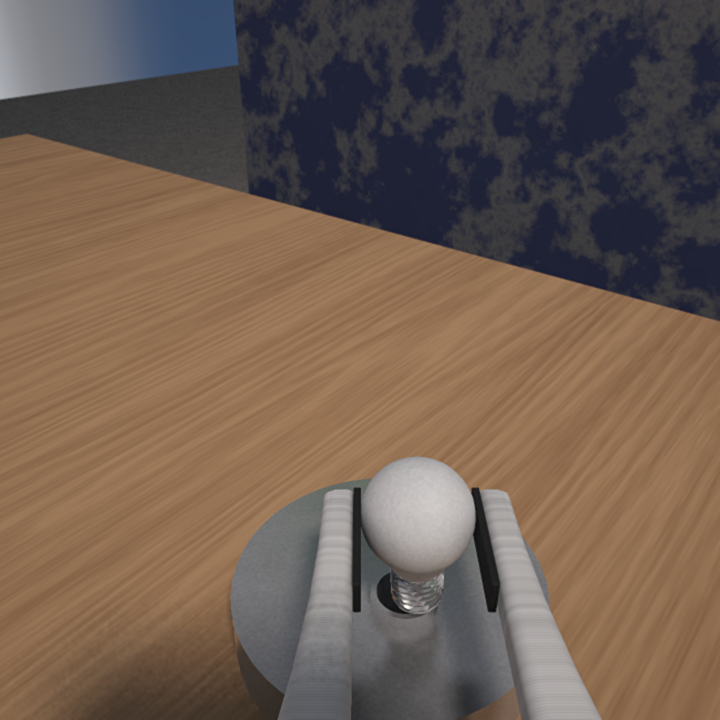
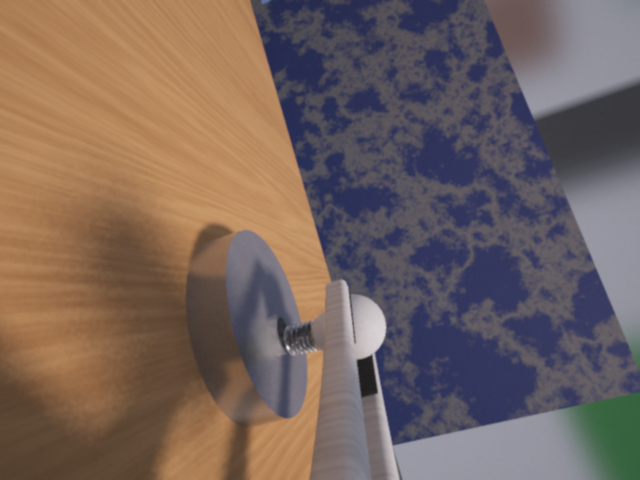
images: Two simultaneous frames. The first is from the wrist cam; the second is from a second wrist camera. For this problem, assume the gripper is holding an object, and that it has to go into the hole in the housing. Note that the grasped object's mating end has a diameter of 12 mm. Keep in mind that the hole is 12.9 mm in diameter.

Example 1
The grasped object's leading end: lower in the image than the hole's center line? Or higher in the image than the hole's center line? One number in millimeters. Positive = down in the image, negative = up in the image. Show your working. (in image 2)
Leading end at (290, 340), hole at (283, 333)
Gap along the axis ≈ 2.0 mm
Pushed straight in, it lands at (285, 342)
Its miss has a component of 9.0 px down in the image
Scale that way ≈ 2.61 px/mm
Offset = 9.0 / 2.61 = 3.4 mm
Answer: 3.4
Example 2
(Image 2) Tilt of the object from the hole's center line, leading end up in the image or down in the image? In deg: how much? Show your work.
Leading end at (290, 340)
30 mm back along its center line: (363, 324)
If it were straight, that would be at (364, 320)
The difference has a component of 3.4 px down in the image
At about 2.76 px/mm, that's 3.4 / 2.76 = 1.2 mm
Its rear end leans asin(1.2 / 30) = 2° that way, so its leading end points up in the image
Answer: Up, 2°
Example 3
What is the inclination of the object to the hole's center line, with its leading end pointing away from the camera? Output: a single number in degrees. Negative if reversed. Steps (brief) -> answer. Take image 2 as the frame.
If it were straight, the object would be seen about 72° from end-on
It's seen about 65° from end-on
Its rear end leans 72 - 65 = 7° closer to the camera, so its leading end points farther from the camera
Answer: 7
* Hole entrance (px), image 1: (404, 591)
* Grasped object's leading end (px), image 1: (416, 592)
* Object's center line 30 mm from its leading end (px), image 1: (417, 501)
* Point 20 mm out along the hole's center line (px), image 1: (407, 526)
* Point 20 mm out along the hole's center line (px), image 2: (331, 319)
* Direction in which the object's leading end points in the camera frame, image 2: [-0.91, 0.28, 0.29]
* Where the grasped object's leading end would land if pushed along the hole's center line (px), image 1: (416, 598)
